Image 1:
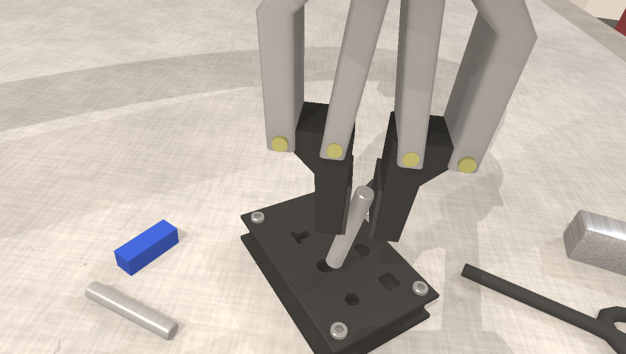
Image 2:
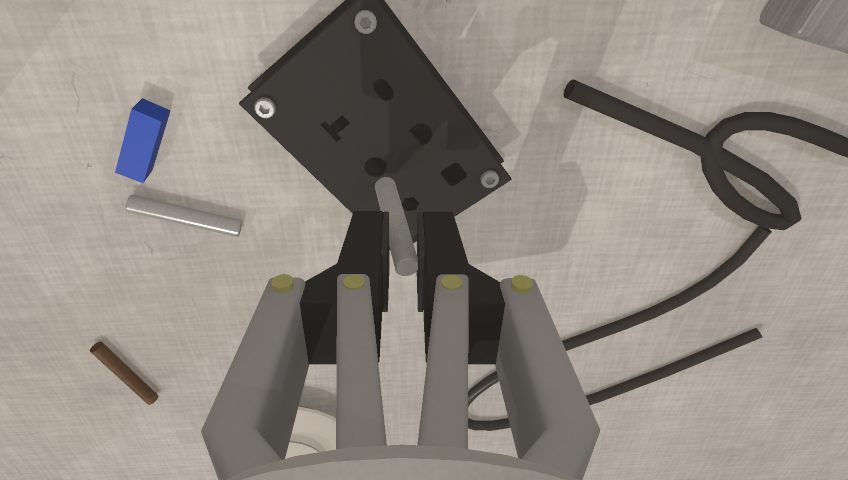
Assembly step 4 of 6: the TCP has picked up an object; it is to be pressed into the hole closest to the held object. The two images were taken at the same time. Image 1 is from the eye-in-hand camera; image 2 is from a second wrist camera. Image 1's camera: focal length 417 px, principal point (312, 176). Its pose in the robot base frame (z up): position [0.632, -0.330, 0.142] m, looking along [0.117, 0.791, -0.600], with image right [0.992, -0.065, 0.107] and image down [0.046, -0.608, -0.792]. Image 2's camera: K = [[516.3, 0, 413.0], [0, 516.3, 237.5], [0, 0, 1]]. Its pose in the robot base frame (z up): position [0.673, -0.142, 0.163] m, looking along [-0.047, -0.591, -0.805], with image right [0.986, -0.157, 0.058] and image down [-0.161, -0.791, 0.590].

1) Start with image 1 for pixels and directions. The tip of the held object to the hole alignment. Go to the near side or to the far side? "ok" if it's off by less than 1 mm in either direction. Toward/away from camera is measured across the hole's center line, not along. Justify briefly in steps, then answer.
Image 1: tip at (333, 261), hole at (325, 265)
Image 2: tip at (385, 185), hole at (375, 167)
Let g be the gap along the axis, d the offset away from image 1's camera, and s the offset to the right in image 1
s ≈ 3.0 mm
In image 1 it looks 1.9 mm out along the axis: 0.66 g + 0.75 d - 0.01 s = 1.9
In image 2 it looks 5.5 mm out along the axis: 0.48 g - 0.88 d + 0.04 s = 5.5
Solving: g = 6.1 mm, d = -2.8 mm
Answer: far side
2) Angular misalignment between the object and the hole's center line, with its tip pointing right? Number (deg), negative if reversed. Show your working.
Tip at (333, 261)
30 mm back along its center line: (357, 209)
If it were straight, that would be at (346, 202)
The difference has a component of 12.8 px right
At about 2.98 px/mm, that's 12.8 / 2.98 = 4.3 mm
Its tail end leans asin(4.3 / 30) = 8° that way, so its tip points left
Answer: -8
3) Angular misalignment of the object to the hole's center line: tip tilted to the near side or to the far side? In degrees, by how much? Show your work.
Tip at (333, 261)
30 mm back along its center line: (357, 209)
If it were straight, that would be at (346, 202)
The difference has a component of 3.4 px to the near side
At about 1.9 px/mm, that's 3.4 / 1.9 = 1.8 mm
Its tail end leans asin(1.8 / 30) = 3° that way, so its tip points to the far side
Answer: 3 deg to the far side
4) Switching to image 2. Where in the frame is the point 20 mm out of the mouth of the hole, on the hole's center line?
(375, 200)
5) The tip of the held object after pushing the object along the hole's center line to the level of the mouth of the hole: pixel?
(384, 175)
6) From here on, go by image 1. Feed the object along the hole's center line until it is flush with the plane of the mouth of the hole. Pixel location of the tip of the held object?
(331, 272)
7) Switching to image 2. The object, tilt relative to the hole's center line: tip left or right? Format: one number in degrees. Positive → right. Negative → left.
-8
